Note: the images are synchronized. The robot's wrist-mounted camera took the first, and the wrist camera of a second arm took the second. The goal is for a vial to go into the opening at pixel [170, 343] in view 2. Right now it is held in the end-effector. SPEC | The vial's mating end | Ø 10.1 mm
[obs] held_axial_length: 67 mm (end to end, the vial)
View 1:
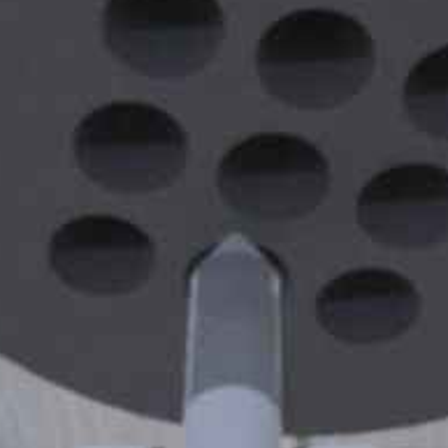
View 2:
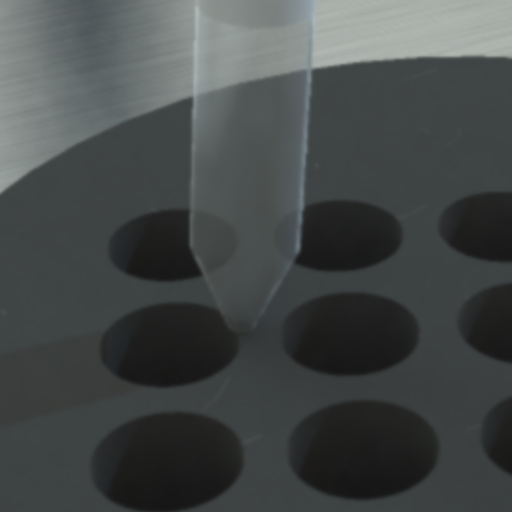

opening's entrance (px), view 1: (236, 282)
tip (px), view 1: (236, 241)
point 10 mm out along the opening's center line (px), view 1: (236, 339)
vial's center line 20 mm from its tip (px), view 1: (234, 346)
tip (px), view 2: (241, 325)
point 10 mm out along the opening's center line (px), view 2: (161, 254)
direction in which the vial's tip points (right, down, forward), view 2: [-0.08, 0.85, 0.52]
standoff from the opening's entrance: 0 mm
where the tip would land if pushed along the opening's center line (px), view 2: (241, 327)
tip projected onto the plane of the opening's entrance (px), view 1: (236, 239)

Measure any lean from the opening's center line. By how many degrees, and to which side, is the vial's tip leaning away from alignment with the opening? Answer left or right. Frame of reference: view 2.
6 degrees, left

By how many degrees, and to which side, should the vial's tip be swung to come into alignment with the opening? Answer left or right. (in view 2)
6 degrees, right

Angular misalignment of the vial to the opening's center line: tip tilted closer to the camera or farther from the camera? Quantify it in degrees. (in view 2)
2° closer

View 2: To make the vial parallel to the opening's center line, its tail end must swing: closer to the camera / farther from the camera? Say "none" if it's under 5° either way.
none

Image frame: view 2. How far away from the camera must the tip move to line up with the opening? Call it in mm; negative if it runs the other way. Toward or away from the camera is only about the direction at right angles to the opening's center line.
-1

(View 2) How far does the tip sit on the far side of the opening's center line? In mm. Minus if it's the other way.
1

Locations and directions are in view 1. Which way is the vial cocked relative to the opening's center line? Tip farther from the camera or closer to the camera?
farther

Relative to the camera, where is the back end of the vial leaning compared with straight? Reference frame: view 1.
Toward the camera
